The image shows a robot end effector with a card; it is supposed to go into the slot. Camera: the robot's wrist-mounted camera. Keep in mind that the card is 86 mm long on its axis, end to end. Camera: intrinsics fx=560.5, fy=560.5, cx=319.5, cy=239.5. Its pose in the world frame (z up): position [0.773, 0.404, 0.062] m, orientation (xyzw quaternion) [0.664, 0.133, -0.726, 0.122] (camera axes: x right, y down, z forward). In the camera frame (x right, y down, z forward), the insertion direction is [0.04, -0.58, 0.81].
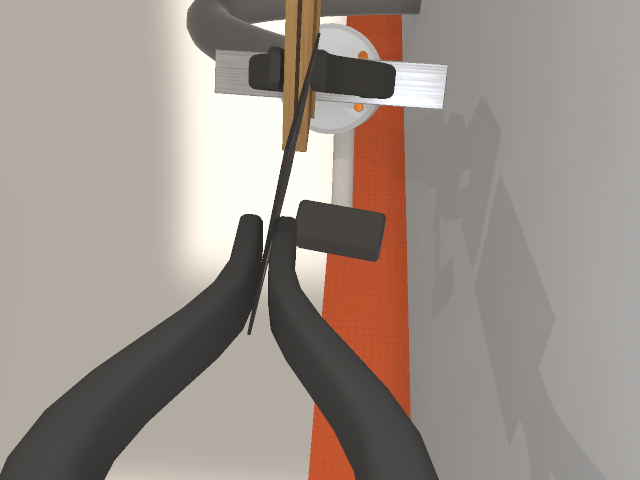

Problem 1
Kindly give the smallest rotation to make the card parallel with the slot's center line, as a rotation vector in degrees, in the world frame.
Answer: [1, 2, 0]
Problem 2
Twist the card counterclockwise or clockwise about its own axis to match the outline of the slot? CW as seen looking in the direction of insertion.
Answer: Counterclockwise
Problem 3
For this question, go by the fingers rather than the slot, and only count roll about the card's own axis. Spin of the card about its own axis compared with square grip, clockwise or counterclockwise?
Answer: Clockwise
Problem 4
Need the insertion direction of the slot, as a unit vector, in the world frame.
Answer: [-0.97, 0.25, 0.05]
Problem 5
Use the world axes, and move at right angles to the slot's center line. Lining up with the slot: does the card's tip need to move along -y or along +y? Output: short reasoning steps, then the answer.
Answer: Move right ≈ -4.3 mm, along [-0.10, -0.19, -0.98]
Move farther from the camera ≈ -9.9 mm, along [-0.24, -0.95, 0.21]
y: -4.3 × -0.19 + -9.9 × -0.95 = 10.2 mm
Final answer: +y
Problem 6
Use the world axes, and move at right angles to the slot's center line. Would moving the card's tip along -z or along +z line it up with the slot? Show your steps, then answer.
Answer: Move right ≈ -4.3 mm, along [-0.10, -0.19, -0.98]
Move farther from the camera ≈ -9.9 mm, along [-0.24, -0.95, 0.21]
z: -4.3 × -0.98 + -9.9 × 0.21 = 2.1 mm
Final answer: +z
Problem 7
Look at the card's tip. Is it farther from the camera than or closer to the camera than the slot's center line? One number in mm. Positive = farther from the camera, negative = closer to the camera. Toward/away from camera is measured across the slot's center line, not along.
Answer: 9.9
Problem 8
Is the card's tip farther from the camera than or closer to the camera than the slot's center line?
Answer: Farther
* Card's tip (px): x=303, y=109
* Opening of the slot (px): x=297, y=72
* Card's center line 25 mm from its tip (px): x=295, y=139
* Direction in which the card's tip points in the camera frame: [0.08, -0.58, 0.81]
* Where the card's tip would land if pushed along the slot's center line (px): x=304, y=100
